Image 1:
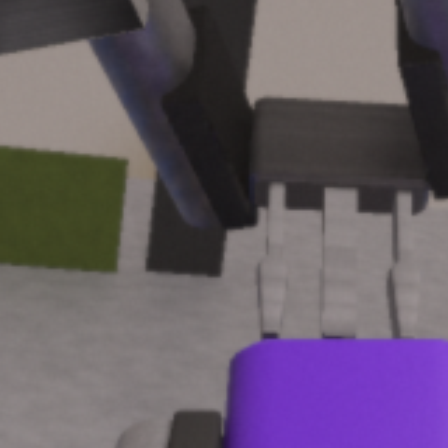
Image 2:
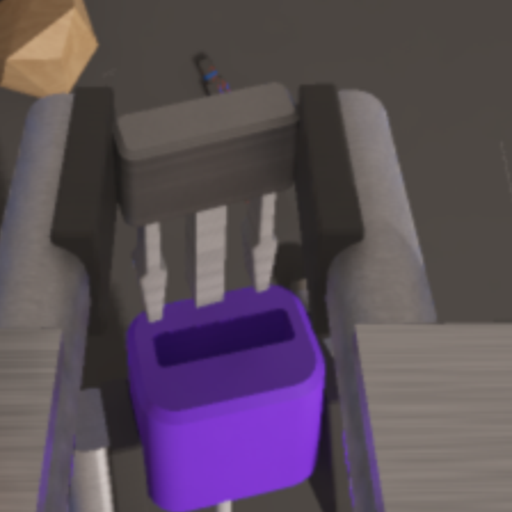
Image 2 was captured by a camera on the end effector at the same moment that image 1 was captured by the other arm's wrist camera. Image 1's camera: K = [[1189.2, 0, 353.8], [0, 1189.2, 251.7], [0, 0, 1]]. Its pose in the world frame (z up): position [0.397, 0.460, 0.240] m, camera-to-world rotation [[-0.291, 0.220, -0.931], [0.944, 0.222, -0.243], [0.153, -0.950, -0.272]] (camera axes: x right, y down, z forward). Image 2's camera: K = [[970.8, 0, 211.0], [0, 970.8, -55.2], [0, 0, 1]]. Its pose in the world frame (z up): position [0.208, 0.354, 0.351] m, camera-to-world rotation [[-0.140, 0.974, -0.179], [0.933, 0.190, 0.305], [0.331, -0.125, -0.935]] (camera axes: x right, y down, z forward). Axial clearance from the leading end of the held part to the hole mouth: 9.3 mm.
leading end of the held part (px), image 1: x=337, y=345
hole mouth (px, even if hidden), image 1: x=357, y=387
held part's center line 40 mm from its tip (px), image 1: x=339, y=133
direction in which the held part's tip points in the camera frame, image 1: [0.00, 0.84, -0.55]
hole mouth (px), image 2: x=224, y=337
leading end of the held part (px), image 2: x=204, y=290
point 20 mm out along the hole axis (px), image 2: x=224, y=261
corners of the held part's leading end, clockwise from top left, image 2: x=139, y=291, x=256, y=259, x=268, y=288, x=148, y=322
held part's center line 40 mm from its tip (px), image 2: x=206, y=133
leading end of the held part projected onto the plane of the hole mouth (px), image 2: x=204, y=323
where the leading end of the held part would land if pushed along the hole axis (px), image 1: x=337, y=400

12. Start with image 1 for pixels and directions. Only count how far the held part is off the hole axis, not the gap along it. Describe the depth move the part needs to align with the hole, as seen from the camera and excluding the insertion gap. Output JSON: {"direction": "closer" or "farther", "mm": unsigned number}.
{"direction": "closer", "mm": 3.6}

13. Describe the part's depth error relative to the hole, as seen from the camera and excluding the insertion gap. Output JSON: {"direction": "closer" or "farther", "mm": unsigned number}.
{"direction": "farther", "mm": 3.6}

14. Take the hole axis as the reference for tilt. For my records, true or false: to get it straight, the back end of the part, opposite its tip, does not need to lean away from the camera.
False

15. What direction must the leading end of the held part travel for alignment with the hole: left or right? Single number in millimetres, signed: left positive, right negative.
-2.8

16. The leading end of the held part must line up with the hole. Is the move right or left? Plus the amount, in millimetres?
right, 2.8 mm

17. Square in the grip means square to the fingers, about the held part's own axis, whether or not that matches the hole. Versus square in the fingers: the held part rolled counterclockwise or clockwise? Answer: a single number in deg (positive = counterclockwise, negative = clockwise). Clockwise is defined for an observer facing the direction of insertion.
17.5

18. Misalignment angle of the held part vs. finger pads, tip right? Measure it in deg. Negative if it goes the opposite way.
-1.0

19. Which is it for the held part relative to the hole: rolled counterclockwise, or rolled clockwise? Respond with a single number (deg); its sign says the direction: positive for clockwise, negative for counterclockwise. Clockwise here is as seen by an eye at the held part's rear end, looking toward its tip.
-4.8
